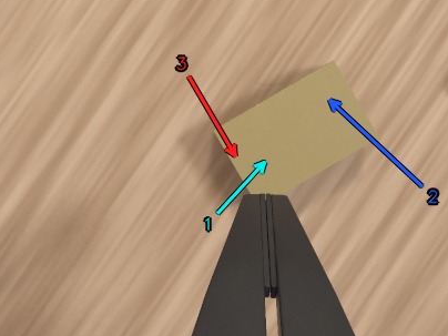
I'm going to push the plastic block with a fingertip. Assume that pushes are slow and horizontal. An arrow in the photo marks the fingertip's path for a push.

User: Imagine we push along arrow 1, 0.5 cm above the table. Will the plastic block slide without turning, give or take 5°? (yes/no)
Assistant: yes
